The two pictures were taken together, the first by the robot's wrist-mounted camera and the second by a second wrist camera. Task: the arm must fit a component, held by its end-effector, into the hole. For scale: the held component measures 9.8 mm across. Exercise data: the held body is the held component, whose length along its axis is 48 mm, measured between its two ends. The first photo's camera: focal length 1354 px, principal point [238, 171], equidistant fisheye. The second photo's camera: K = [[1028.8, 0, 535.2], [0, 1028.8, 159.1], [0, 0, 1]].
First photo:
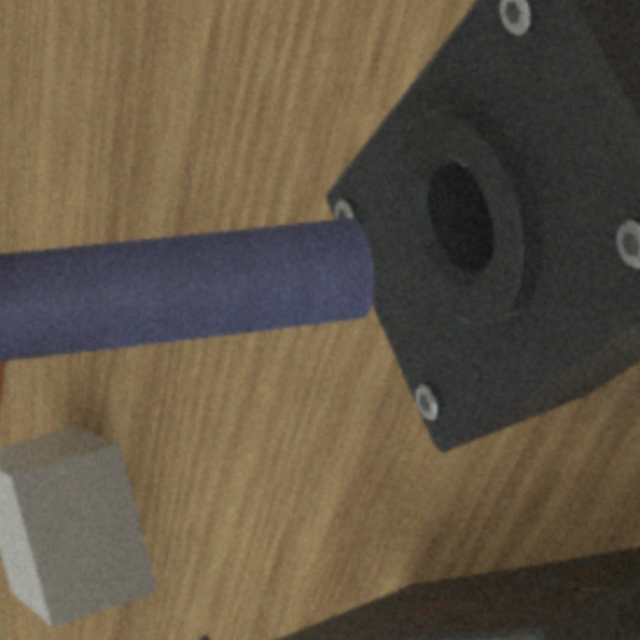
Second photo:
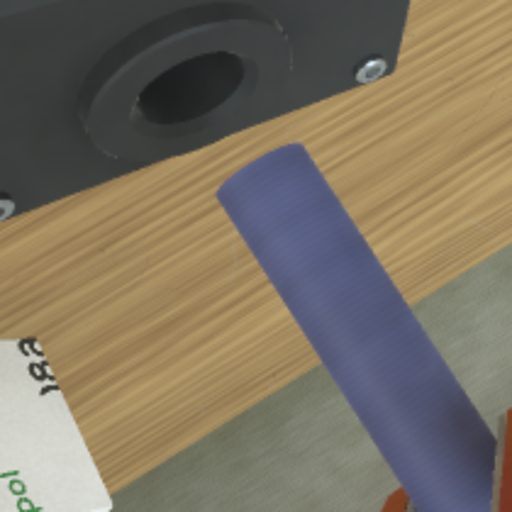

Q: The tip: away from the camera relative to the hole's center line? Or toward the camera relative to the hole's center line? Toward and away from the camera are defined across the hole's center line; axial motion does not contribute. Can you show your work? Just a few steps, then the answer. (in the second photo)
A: The second photo: tip at [260, 170], hole at [196, 96]
The first photo: tip at [356, 268], hole at [452, 219]
Let g be the gap along the axis, d the offset away from the second photo's camera, and s the offset to the right in the second photo
s ≈ 1.7 mm
In the second photo it looks 9.3 mm out along the axis: 0.86 g + 0.52 d = 9.3
In the first photo it looks 1.9 mm across the axis (down is positive): -0.86 d + 0.52 s = 1.9
Solving: g = 11.5 mm, d = -1.2 mm
Answer: Toward
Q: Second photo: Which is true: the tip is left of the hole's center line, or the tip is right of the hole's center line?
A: Right
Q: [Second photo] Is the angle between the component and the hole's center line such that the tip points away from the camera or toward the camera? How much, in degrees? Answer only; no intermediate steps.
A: 13 degrees toward
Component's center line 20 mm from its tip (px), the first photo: [154, 291]
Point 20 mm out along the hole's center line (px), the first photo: [278, 270]
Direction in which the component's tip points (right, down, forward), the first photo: [0.96, -0.09, 0.25]
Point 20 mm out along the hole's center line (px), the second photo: [285, 252]
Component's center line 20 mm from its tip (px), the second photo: [369, 339]
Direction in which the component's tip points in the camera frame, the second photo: [-0.56, -0.82, 0.10]
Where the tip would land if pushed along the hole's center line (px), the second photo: [209, 83]
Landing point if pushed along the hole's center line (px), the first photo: [452, 239]
